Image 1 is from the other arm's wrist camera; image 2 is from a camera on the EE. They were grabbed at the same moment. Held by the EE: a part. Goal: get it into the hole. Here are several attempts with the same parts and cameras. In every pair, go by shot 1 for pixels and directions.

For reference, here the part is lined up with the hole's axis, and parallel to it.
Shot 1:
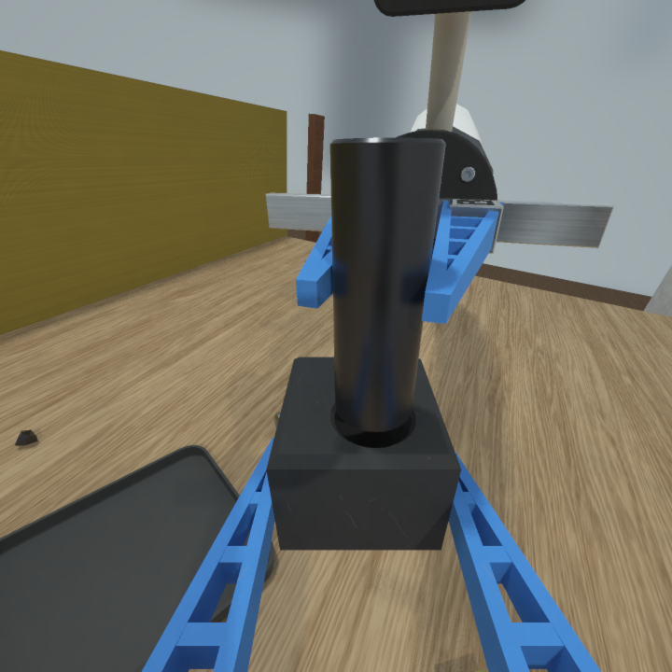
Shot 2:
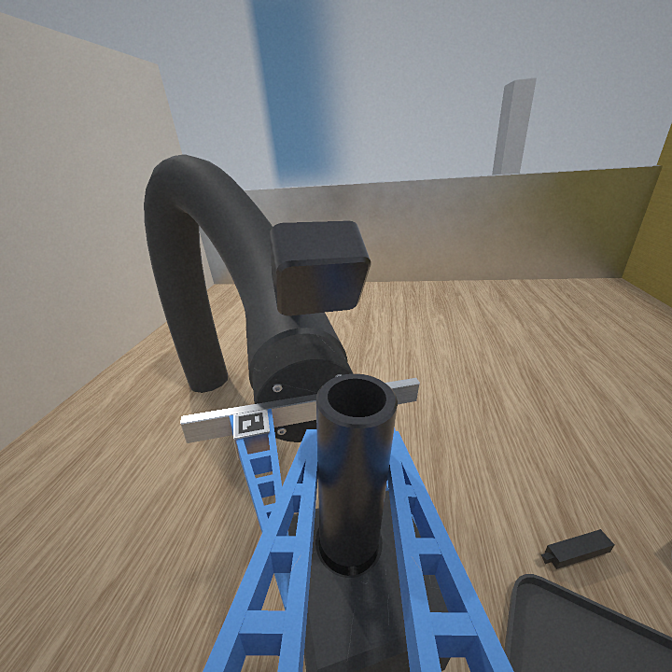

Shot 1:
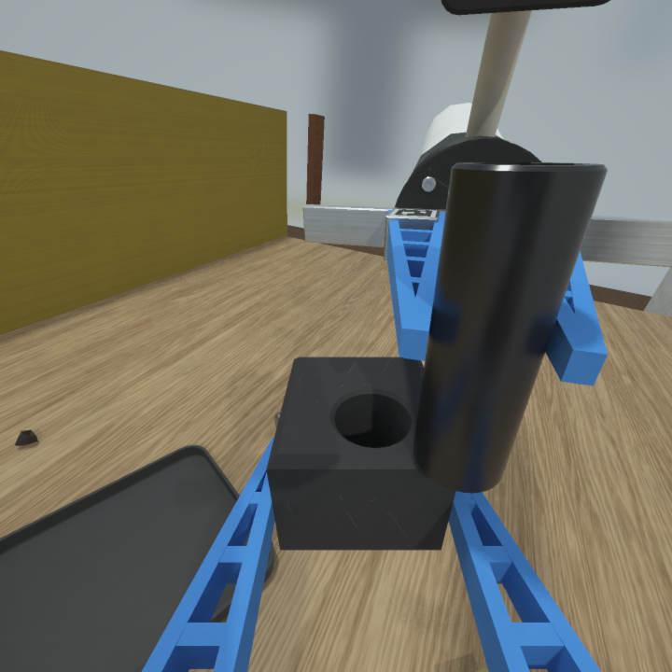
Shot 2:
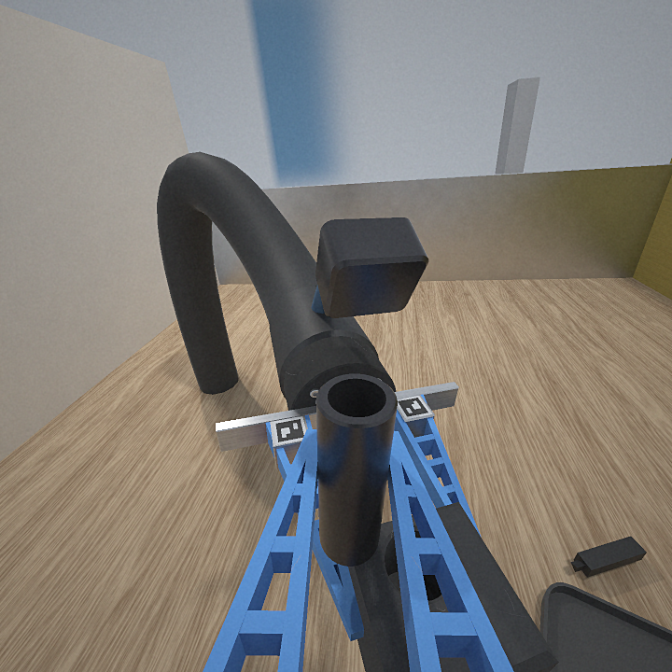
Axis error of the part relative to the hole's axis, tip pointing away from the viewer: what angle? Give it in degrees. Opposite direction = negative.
0.0
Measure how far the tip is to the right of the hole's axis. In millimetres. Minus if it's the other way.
20.4
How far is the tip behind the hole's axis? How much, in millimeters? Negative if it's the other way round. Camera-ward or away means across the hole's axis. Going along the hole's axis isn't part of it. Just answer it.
-7.9
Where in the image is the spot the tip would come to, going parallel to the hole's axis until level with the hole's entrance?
[456, 455]

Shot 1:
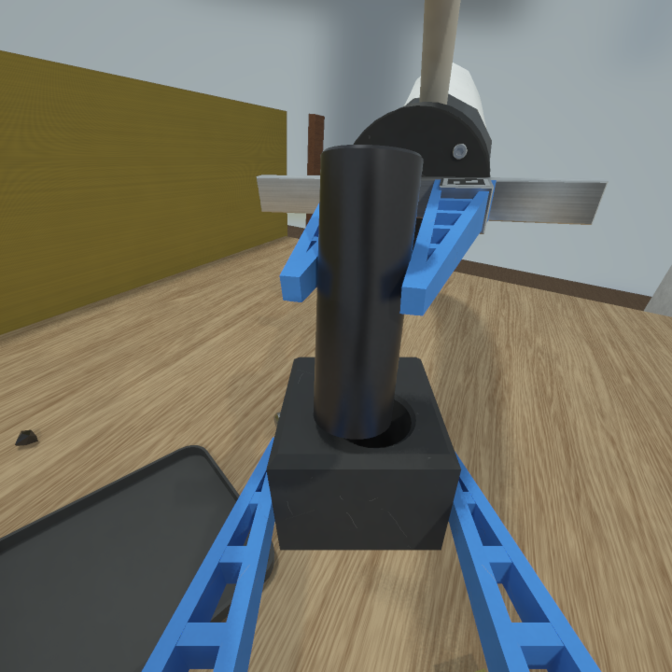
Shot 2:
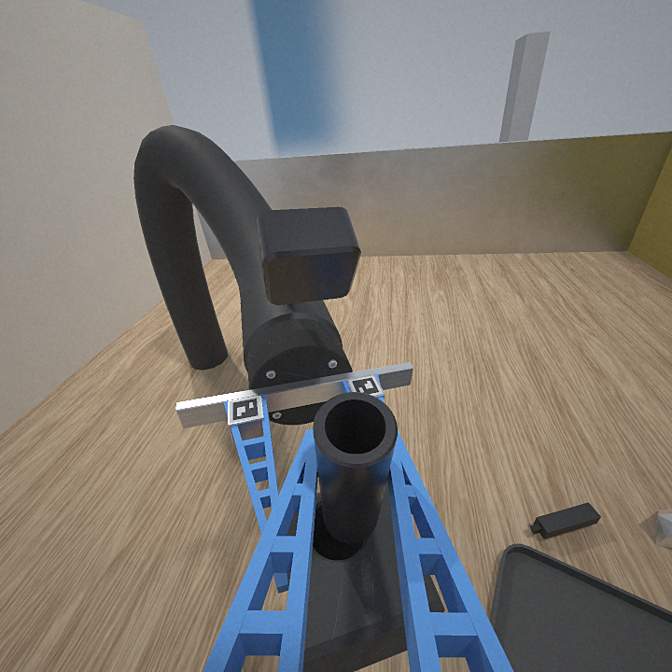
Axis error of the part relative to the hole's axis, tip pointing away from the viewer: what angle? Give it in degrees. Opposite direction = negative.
-9.3
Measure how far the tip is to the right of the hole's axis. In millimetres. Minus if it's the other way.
-5.1
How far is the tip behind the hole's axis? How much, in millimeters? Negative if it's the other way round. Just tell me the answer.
-2.8
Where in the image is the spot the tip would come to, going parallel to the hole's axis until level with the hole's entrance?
[352, 421]

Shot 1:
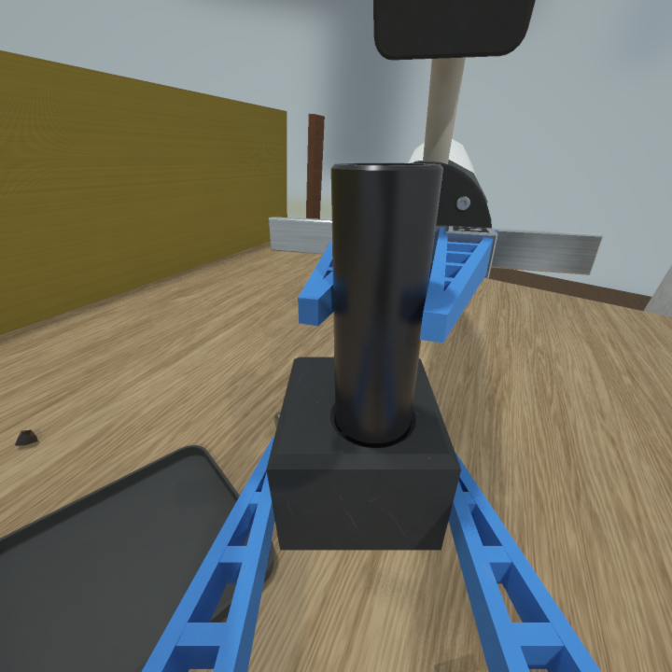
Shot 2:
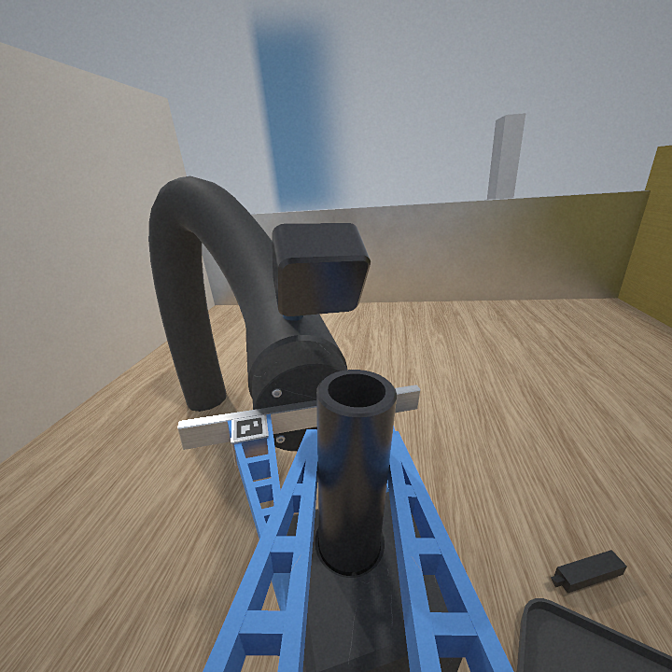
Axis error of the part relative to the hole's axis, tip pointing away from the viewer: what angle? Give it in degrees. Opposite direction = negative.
0.0
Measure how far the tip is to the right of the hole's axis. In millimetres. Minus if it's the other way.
0.0
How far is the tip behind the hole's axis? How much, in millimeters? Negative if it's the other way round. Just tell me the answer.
0.0
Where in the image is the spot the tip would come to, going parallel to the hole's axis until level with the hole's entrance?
[372, 415]
